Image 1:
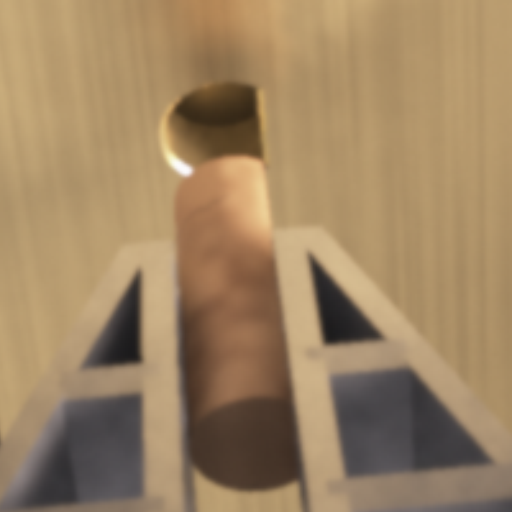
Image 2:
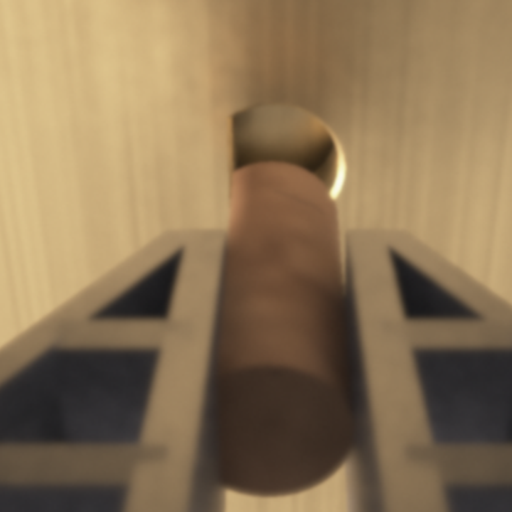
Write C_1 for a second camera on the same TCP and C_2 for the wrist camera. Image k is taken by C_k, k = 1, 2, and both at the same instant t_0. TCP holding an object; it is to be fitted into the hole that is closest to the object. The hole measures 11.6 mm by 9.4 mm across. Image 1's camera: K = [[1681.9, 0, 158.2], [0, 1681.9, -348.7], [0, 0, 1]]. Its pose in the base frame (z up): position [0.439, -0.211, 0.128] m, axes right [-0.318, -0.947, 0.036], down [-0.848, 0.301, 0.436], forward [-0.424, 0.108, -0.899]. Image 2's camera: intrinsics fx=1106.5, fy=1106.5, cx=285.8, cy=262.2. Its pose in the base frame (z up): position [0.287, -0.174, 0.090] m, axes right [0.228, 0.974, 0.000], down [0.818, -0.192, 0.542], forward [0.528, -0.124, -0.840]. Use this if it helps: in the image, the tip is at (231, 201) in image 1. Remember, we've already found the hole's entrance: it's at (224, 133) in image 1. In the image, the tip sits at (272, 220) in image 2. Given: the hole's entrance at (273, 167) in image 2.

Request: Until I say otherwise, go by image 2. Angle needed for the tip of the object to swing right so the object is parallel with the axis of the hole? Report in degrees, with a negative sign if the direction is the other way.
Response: 0
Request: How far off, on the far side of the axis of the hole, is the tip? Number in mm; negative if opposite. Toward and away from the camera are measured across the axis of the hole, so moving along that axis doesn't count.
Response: 0.0
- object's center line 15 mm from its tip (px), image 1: (245, 334)
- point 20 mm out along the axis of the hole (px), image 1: (241, 296)
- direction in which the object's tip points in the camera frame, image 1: [-0.04, -0.44, 0.90]
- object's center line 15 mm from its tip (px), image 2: (269, 330)
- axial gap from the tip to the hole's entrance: 9.0 mm
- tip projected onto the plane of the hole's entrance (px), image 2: (273, 167)
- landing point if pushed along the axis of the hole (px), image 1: (224, 132)
